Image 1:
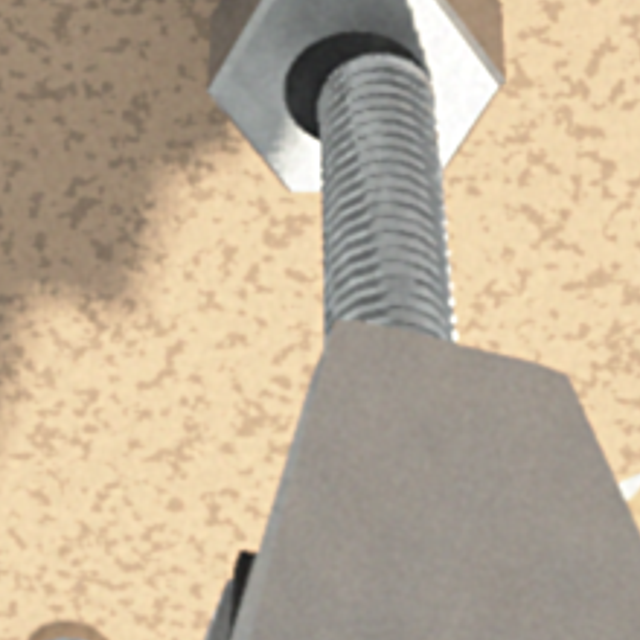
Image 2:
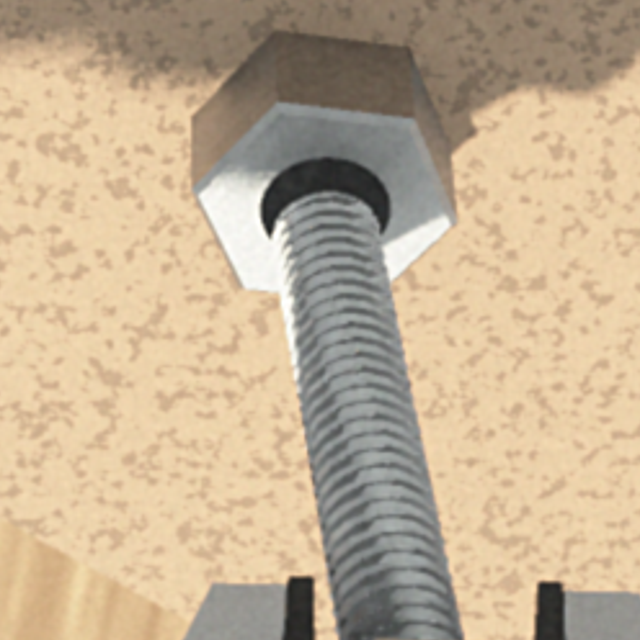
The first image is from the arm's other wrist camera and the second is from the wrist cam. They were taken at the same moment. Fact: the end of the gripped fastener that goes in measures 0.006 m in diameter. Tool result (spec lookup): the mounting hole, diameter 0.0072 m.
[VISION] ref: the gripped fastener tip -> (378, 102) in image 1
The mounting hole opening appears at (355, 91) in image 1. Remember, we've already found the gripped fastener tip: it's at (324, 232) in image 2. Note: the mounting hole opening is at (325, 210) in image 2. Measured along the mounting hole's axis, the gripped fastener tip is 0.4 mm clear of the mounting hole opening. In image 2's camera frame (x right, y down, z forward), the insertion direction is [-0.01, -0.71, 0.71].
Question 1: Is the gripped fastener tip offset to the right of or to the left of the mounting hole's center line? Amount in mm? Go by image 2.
0 mm

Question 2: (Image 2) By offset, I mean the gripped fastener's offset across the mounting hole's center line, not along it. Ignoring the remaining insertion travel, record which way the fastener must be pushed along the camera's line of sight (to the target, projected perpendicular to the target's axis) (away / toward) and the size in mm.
Toward, 1 mm

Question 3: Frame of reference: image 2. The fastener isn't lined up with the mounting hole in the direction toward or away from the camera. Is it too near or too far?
Too far

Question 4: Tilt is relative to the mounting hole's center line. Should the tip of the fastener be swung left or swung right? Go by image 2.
It should be swung right.
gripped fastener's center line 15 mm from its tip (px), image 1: (386, 273)
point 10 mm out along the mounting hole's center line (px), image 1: (355, 216)
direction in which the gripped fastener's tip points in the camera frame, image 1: [0.02, -0.60, 0.80]
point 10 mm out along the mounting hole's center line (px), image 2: (330, 329)
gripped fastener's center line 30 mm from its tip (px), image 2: (397, 622)
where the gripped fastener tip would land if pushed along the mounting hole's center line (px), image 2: (324, 227)
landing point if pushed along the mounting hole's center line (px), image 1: (378, 97)

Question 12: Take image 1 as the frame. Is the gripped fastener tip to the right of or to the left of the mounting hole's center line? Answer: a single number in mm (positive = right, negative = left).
1

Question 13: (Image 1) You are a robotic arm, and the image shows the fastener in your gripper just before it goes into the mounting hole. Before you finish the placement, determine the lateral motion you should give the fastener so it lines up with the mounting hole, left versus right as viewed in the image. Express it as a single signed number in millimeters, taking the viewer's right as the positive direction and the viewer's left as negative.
-1 mm
